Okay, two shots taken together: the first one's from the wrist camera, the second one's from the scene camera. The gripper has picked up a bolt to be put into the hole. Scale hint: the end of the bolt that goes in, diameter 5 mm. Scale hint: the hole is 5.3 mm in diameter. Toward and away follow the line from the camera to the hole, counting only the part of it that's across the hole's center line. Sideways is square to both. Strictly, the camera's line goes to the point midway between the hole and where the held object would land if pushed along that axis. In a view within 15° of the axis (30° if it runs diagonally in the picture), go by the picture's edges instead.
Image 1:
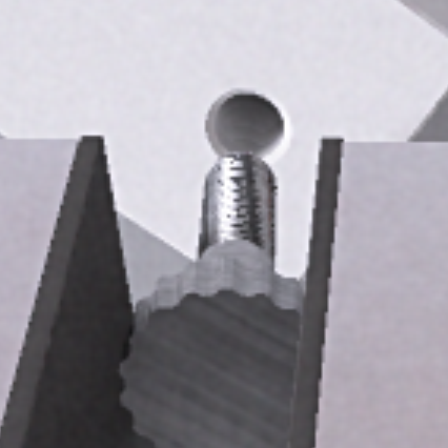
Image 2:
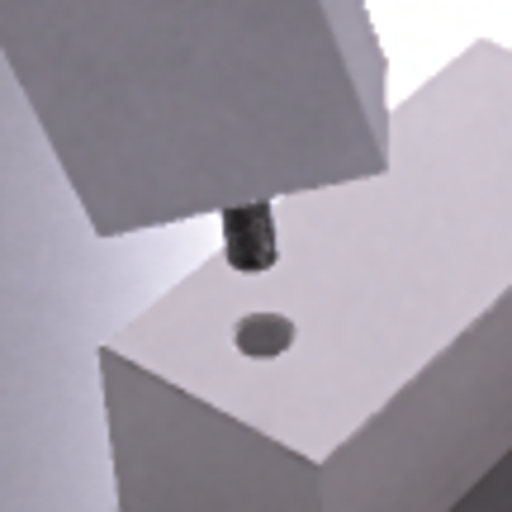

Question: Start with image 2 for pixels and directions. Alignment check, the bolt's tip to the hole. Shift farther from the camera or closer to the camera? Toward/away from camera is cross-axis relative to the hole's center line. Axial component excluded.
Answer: Farther
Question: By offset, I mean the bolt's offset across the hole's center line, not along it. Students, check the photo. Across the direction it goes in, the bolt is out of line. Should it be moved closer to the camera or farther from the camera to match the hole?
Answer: Farther
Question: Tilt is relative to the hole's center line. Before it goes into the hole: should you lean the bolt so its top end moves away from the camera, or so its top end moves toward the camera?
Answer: away
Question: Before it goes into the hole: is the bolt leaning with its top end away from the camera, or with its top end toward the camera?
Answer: toward
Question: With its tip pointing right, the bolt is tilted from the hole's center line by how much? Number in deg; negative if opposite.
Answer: 2
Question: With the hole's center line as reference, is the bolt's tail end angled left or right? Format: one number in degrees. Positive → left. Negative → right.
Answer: 2
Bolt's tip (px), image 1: (241, 183)
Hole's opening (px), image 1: (248, 129)
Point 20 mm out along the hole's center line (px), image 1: (214, 230)
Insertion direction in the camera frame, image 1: [-0.04, -0.46, 0.89]
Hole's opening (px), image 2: (262, 335)
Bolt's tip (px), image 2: (253, 254)
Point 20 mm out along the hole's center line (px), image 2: (250, 170)
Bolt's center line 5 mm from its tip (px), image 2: (248, 216)
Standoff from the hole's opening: 1.07 cm
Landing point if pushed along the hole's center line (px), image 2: (259, 340)
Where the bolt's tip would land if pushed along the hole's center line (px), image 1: (257, 132)
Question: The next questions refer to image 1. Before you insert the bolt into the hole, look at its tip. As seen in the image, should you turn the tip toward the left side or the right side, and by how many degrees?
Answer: The right side, 5 degrees
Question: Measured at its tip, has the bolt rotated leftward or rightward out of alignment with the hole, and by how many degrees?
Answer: Leftward, 5°
